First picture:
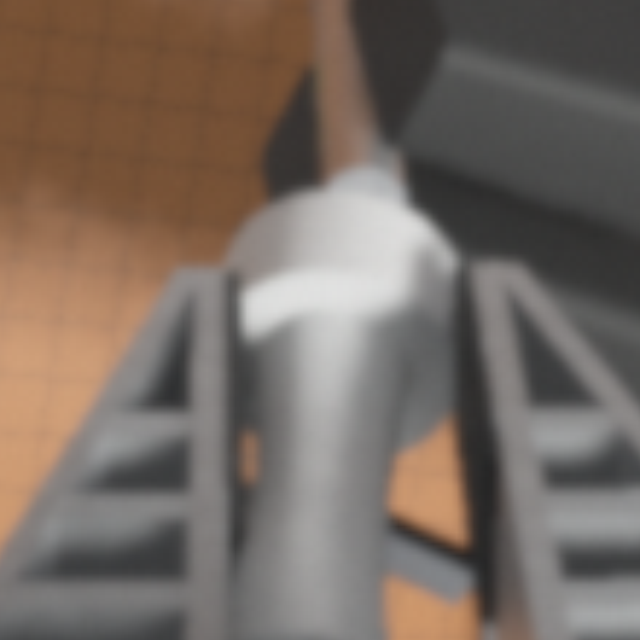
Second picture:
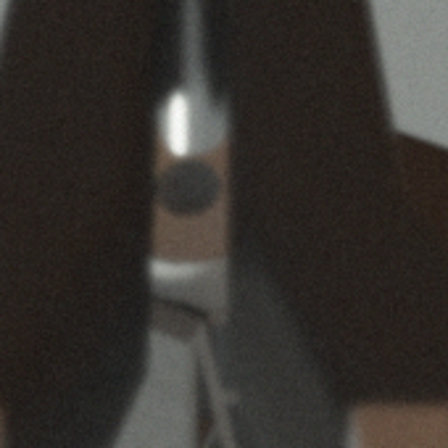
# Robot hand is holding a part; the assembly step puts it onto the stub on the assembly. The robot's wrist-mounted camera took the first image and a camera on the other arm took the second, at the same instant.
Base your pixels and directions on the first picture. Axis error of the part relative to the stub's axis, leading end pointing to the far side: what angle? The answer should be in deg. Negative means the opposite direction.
-4
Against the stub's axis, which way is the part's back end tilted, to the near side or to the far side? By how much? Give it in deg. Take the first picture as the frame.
4 degrees to the far side
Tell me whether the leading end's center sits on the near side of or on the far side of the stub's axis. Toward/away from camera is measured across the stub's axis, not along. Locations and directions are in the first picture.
near side
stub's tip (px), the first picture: (364, 202)
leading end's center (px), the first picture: (342, 285)
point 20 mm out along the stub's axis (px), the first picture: (381, 383)
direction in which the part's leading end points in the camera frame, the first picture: [0.17, -0.46, 0.87]
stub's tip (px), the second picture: (193, 126)
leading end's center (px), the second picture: (188, 187)
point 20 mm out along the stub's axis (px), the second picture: (195, 261)
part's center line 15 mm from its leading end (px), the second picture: (208, 271)
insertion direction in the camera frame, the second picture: [0.00, -0.71, -0.71]
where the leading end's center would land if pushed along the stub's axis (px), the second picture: (186, 101)
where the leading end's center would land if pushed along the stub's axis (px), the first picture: (334, 181)
